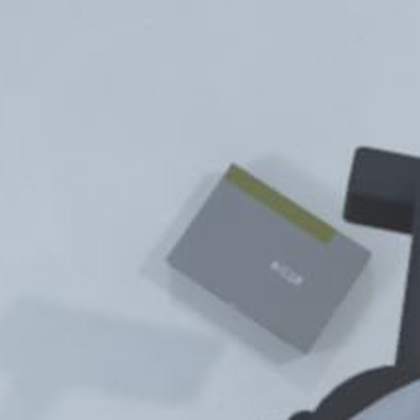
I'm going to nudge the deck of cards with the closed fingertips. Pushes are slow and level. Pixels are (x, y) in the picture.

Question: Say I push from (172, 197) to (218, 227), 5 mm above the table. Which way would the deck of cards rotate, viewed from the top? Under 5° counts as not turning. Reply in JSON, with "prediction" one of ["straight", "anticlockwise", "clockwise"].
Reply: {"prediction": "straight"}
